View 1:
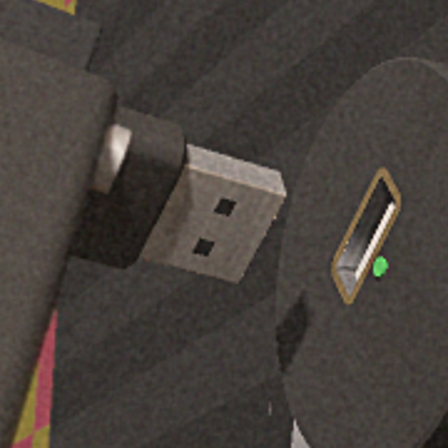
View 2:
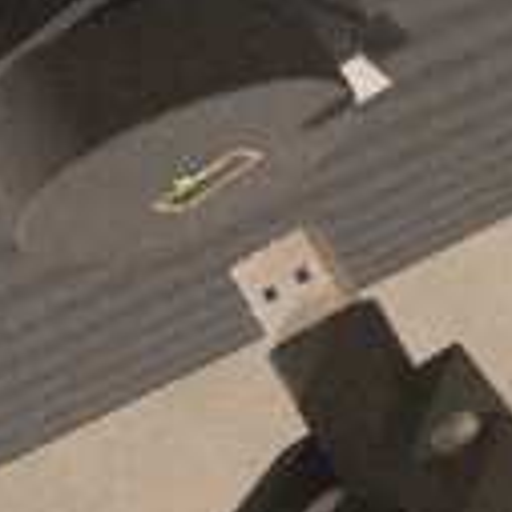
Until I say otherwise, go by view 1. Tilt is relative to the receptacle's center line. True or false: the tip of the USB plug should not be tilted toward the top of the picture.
False

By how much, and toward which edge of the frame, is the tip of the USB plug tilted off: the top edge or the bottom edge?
6° toward the bottom edge

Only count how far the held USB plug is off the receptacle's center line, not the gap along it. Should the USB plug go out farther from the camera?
No

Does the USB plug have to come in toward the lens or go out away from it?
in

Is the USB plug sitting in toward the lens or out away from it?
out

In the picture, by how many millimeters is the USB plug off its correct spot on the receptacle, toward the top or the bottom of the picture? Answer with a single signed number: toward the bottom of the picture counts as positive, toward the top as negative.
+1.0 mm

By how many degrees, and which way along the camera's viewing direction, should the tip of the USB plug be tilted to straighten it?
3° away from the camera

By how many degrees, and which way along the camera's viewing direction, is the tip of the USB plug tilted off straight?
3° toward the camera
